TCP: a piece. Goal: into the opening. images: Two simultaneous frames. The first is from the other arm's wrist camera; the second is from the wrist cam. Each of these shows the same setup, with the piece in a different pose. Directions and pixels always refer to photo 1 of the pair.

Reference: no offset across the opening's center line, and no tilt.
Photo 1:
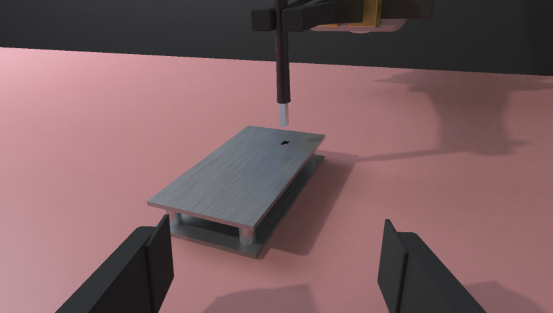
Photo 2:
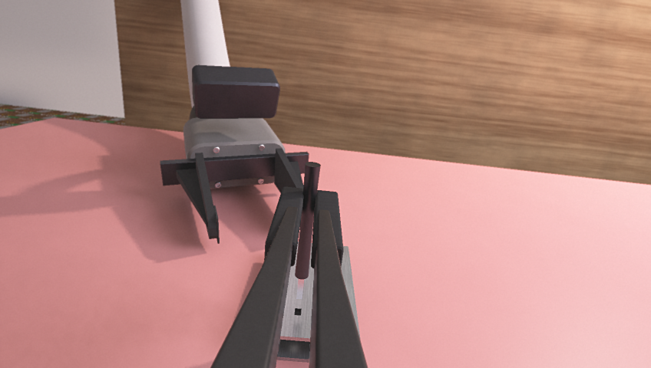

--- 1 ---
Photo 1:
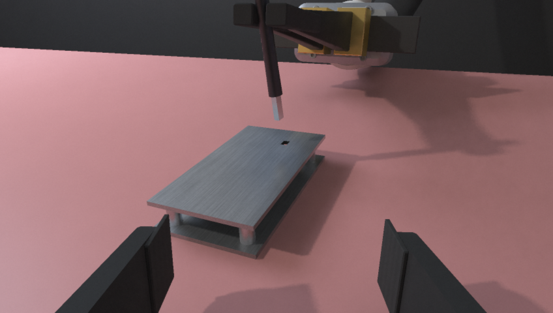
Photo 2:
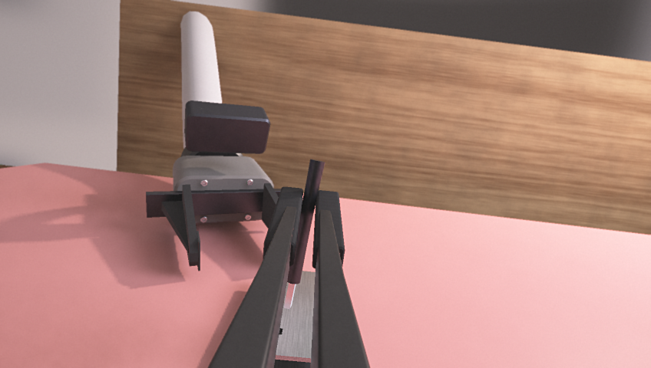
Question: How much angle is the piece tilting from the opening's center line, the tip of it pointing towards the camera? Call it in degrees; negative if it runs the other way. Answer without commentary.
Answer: -0.7
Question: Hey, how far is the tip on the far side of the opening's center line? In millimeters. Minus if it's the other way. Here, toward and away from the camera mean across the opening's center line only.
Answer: +1
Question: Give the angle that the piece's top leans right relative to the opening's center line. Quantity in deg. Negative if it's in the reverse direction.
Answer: -5.6
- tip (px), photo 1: (279, 118)
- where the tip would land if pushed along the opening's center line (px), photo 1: (280, 142)
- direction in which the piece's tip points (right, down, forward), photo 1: [0.14, 0.89, 0.44]

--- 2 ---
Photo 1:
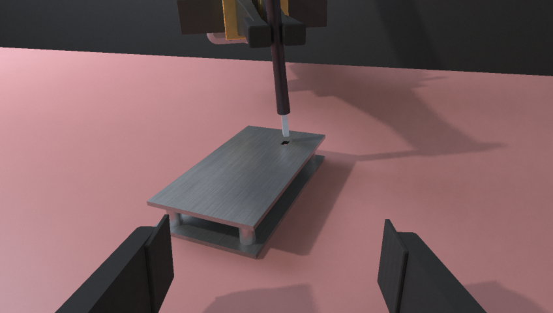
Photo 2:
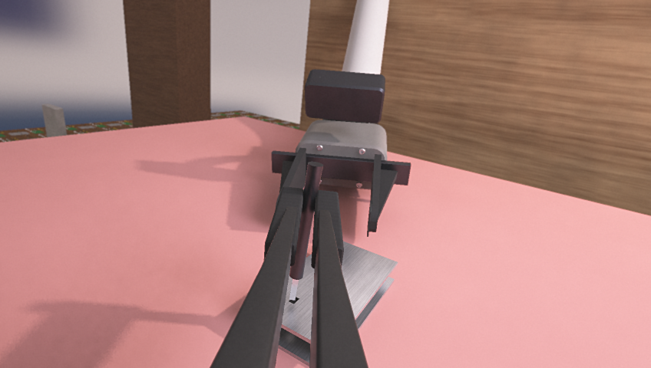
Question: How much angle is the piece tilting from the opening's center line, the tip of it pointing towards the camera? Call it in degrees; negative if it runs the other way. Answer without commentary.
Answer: -2.1
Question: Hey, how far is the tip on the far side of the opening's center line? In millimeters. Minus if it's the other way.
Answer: +2
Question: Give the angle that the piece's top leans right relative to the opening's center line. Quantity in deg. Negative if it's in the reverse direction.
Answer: -3.5
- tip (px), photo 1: (285, 135)
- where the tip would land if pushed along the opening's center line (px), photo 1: (286, 141)
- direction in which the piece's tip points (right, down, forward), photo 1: [0.10, 0.88, 0.47]

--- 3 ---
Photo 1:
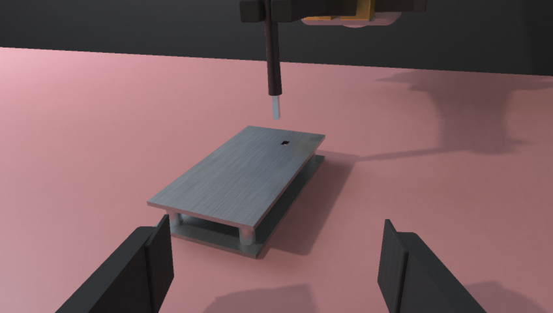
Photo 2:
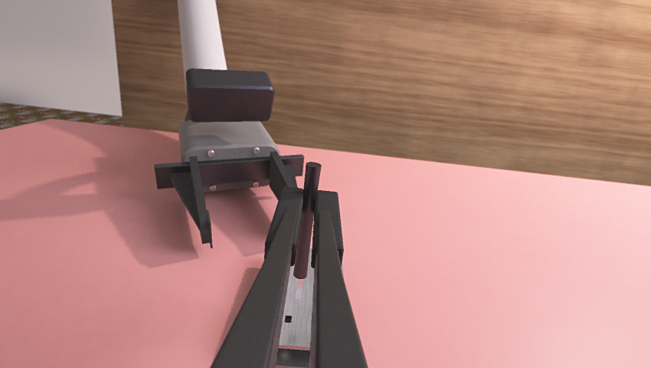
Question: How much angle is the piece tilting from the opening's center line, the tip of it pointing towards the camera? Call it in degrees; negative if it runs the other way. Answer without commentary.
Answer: +0.3
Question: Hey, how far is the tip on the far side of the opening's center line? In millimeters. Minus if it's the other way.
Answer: 0
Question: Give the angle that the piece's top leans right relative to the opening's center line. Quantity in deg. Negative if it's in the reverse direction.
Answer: -1.1
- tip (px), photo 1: (276, 118)
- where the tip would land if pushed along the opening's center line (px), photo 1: (277, 143)
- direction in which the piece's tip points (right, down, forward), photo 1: [0.06, 0.90, 0.43]
